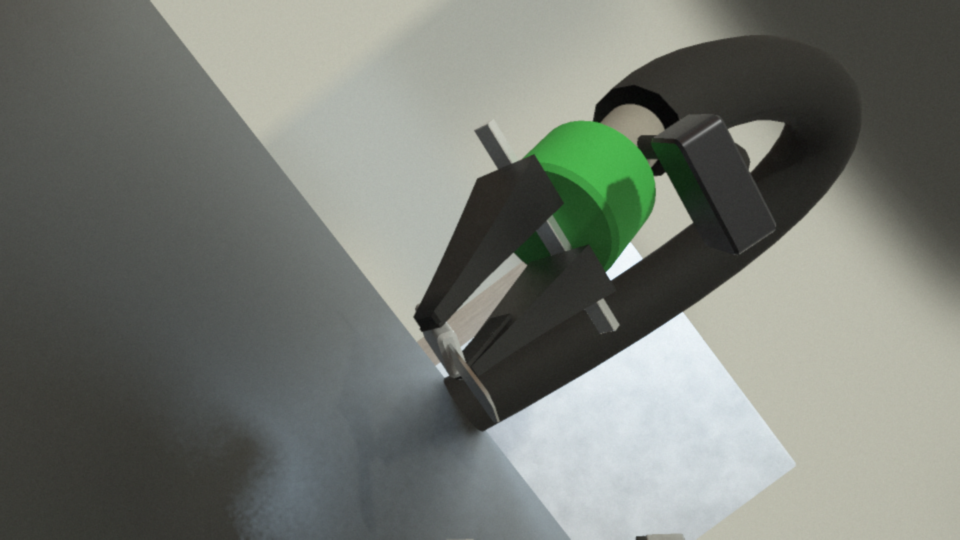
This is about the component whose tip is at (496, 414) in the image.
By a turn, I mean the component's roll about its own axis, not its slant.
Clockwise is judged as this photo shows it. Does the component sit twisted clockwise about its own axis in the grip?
yes
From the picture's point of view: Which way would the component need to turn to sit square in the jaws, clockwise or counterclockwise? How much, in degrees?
15.1° counterclockwise
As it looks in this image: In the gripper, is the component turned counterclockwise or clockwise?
clockwise
